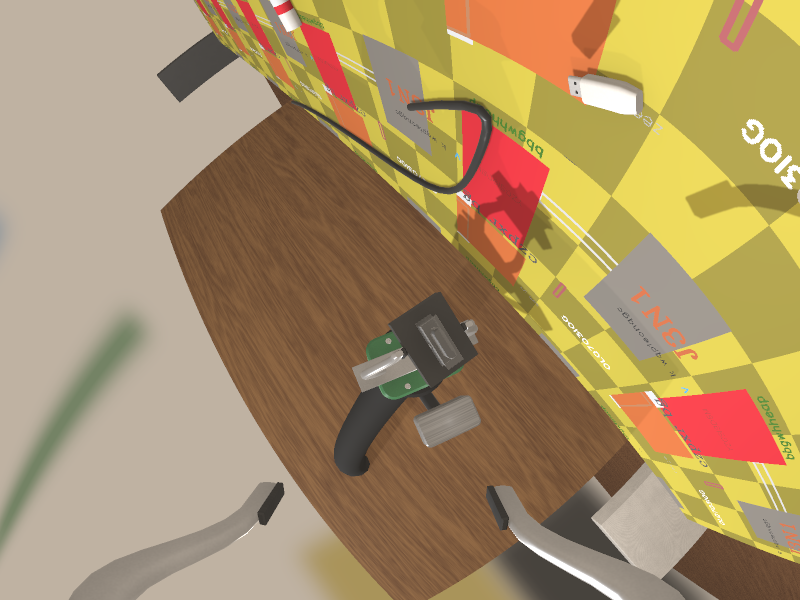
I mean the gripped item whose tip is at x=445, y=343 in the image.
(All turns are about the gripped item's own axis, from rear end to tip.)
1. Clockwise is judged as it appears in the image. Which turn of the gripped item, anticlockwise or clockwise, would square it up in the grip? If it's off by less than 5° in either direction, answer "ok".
Clockwise
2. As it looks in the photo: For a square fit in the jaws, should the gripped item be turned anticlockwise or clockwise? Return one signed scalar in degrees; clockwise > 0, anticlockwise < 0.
12
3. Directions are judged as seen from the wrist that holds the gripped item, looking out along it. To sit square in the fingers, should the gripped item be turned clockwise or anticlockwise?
Anticlockwise
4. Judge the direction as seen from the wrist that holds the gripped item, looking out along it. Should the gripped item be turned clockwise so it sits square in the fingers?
No
